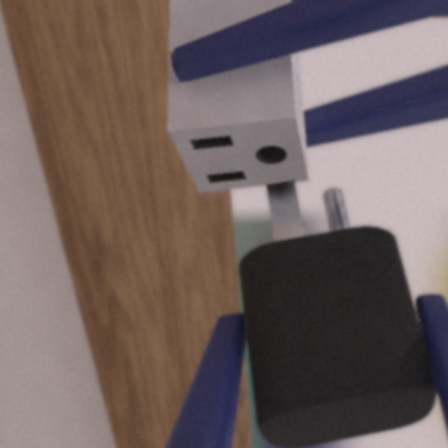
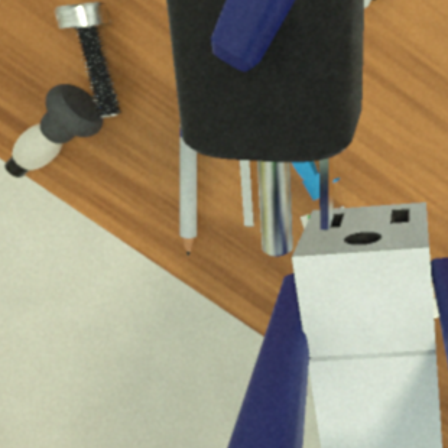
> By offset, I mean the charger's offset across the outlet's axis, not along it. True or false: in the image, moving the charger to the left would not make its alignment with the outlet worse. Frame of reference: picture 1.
True

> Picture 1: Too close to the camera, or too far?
Too far.

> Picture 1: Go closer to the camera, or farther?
Closer.

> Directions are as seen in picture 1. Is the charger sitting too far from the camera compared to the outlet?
Yes

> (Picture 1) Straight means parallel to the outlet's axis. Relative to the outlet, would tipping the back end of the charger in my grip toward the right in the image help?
No

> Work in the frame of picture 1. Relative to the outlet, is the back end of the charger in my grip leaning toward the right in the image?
Yes

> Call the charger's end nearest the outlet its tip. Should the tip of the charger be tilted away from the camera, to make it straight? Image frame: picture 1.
No
